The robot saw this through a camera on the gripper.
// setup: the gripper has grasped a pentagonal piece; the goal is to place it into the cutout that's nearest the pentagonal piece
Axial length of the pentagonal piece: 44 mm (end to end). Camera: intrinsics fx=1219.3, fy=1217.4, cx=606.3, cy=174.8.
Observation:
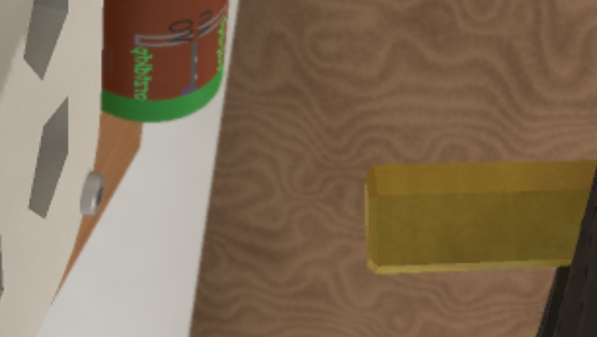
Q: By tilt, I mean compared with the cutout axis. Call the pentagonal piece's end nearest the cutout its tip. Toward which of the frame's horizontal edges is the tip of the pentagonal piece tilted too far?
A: Toward the bottom edge
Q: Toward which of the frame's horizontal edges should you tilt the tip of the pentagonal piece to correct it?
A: Toward the top edge
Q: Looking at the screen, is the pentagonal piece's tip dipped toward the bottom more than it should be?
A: Yes
